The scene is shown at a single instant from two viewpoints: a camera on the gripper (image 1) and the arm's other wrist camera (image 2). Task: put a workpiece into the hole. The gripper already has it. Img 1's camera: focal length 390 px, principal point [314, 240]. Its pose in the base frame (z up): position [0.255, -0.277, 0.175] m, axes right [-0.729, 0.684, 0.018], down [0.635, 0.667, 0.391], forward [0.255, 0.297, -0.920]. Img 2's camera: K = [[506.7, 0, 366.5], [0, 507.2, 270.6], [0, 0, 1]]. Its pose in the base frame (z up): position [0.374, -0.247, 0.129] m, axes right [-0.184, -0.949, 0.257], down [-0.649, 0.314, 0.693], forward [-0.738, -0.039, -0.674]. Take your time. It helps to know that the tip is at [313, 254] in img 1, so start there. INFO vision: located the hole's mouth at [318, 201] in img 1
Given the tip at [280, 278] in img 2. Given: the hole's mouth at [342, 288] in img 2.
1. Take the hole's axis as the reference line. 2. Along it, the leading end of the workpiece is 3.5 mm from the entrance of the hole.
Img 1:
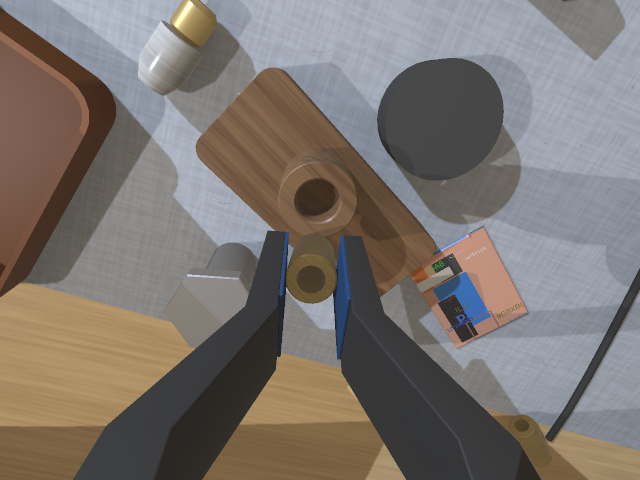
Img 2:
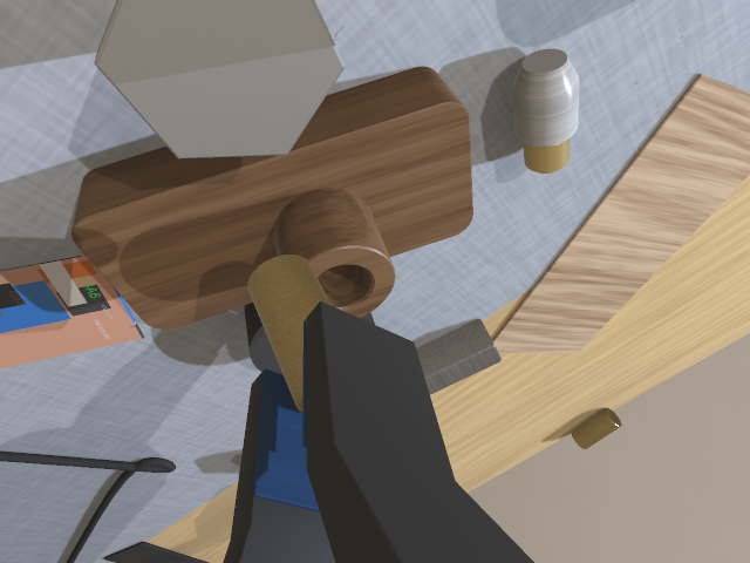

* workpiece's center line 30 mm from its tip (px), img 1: [311, 279]
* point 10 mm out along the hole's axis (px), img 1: [318, 210]
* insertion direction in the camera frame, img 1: [-0.02, -0.39, 0.92]
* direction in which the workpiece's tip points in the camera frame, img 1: [0.02, -0.20, 0.98]
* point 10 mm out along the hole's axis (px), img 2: [352, 319]
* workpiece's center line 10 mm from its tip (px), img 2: [295, 312]
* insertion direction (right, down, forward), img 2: [-0.26, -0.69, 0.67]
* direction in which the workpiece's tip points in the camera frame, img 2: [-0.43, -0.70, 0.57]
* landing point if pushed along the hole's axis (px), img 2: [277, 267]
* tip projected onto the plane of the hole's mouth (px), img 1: [313, 250]
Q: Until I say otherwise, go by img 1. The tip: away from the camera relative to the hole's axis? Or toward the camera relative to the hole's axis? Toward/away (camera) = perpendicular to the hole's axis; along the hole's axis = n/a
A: away
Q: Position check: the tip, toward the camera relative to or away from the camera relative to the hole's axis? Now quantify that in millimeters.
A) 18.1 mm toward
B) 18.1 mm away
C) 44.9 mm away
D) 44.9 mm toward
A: B
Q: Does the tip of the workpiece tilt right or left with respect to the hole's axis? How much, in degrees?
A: right, 1°
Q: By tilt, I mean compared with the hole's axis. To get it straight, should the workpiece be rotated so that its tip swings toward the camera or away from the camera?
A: Toward the camera
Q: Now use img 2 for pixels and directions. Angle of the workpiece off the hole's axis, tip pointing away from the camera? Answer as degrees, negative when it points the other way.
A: -5
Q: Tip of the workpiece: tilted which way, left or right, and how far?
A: 10° to the left
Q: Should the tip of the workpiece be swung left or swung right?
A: It should be swung right.
